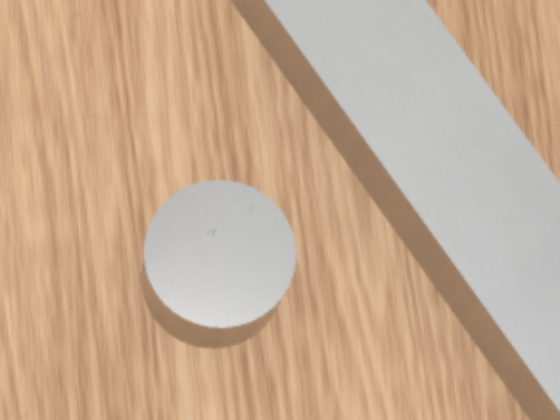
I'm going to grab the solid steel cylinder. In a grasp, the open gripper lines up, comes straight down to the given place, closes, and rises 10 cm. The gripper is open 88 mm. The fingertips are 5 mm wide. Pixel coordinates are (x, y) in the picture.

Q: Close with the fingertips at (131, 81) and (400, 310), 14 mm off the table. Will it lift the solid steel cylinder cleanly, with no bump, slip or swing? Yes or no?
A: No
